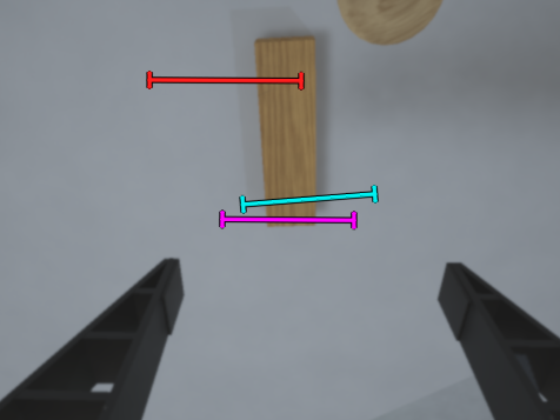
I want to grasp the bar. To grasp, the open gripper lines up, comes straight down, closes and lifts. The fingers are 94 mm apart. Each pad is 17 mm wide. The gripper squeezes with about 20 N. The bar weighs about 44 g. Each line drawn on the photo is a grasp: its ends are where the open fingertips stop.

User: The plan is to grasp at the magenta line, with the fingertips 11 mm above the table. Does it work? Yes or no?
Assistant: Yes
